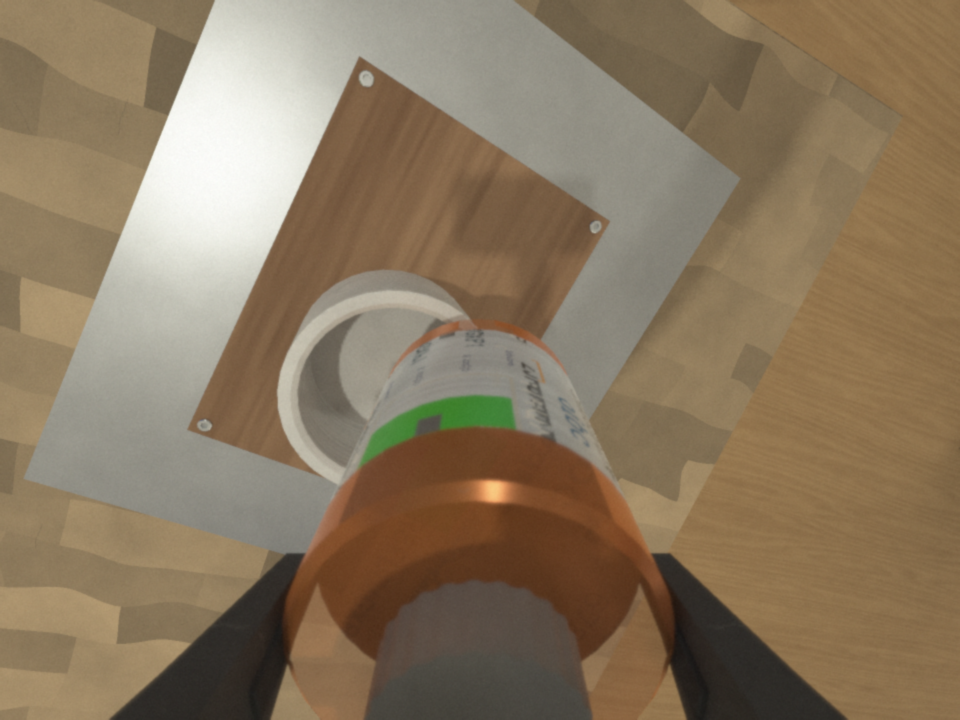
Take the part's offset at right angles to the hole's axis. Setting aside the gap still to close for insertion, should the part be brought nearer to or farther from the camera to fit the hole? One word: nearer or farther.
nearer
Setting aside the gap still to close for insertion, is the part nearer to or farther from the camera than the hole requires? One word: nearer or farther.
farther
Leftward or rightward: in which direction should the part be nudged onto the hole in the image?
Leftward
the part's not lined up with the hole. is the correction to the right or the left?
to the left
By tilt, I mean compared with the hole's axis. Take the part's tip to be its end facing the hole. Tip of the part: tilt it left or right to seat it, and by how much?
Left by 11.8°
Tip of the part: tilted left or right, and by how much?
Right by 11.8°
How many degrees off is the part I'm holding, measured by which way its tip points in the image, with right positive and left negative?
11.8°
